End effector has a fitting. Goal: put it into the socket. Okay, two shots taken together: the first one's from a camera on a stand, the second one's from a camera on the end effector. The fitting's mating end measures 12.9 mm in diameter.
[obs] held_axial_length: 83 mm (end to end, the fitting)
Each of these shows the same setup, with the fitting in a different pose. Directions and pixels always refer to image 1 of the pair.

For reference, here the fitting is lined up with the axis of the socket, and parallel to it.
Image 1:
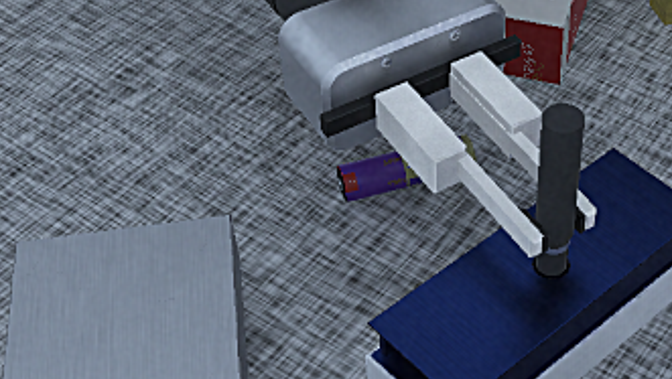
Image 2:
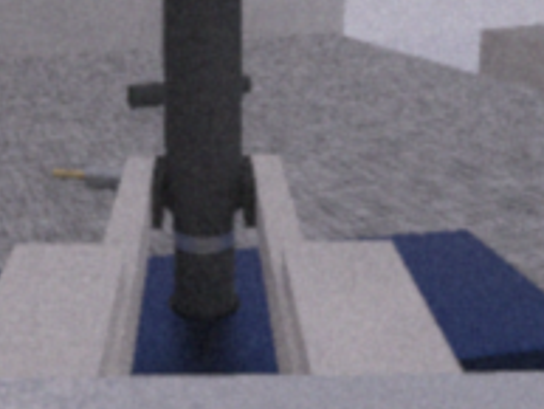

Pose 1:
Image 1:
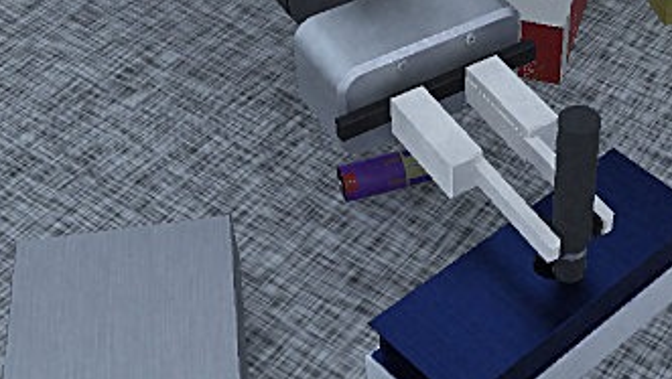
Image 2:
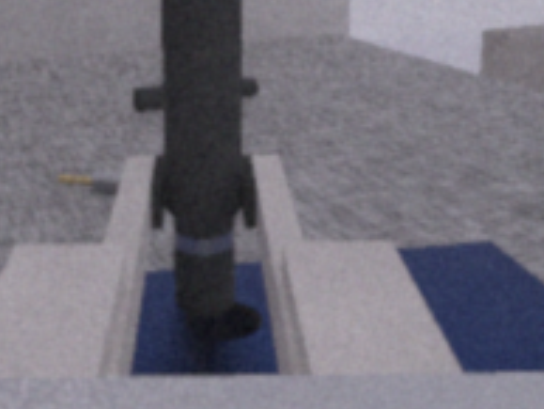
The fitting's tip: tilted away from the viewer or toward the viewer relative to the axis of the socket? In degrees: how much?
toward, 2 degrees

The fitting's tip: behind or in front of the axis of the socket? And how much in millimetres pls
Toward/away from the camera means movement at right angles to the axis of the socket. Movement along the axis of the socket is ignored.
in front, 3 mm
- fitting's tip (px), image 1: [569, 271]

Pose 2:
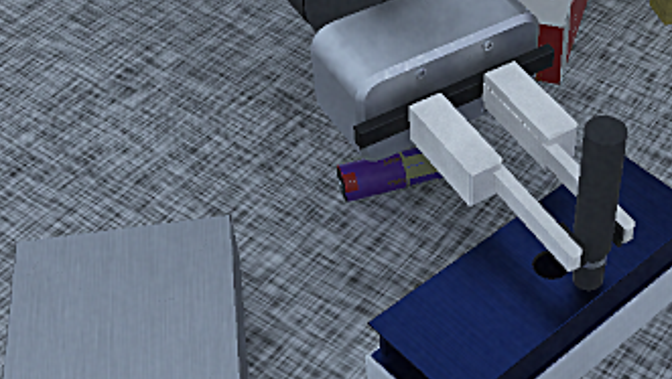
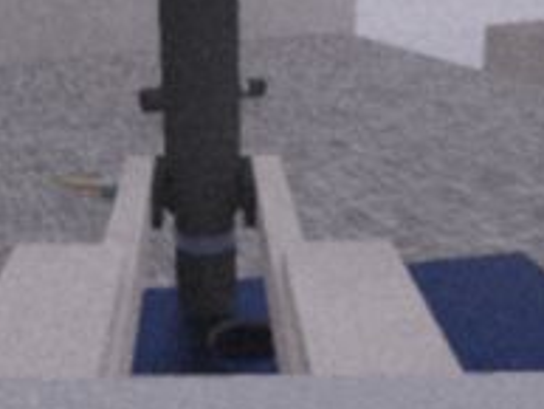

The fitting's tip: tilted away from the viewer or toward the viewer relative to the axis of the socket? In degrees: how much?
toward, 1 degree

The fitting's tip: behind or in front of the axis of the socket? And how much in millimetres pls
in front, 6 mm
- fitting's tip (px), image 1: [587, 278]

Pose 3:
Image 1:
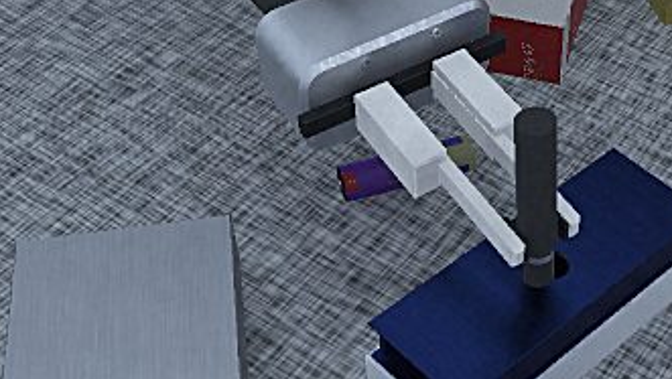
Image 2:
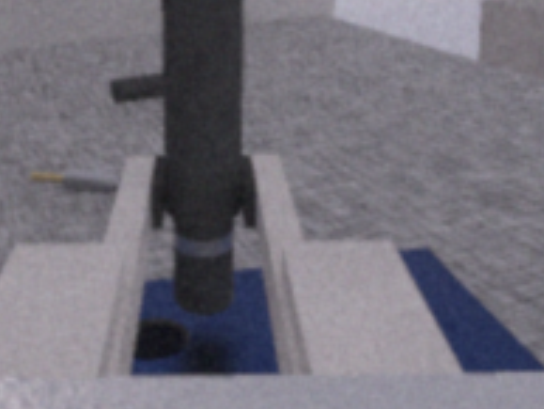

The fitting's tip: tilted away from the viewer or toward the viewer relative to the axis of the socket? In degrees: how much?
toward, 2 degrees

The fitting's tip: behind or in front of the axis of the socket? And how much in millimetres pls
in front, 11 mm
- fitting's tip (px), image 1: [538, 275]
